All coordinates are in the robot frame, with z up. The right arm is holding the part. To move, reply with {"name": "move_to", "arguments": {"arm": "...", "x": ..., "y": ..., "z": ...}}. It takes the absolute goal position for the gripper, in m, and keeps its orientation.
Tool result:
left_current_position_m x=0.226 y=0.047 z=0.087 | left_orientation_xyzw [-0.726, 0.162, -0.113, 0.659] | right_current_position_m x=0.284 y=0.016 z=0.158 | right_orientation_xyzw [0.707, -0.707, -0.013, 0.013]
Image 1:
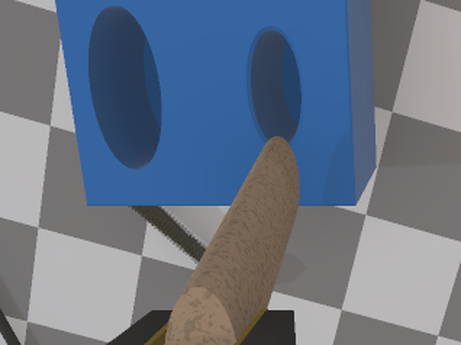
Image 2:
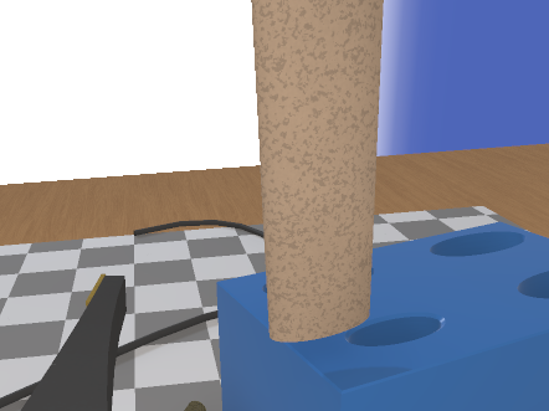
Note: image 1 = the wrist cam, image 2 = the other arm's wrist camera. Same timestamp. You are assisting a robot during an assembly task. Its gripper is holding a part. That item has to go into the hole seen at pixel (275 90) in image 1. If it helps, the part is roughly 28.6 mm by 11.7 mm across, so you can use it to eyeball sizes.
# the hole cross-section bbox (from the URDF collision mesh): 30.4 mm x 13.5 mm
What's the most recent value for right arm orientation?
[0.707, -0.707, -0.013, 0.013]
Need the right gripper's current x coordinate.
0.284
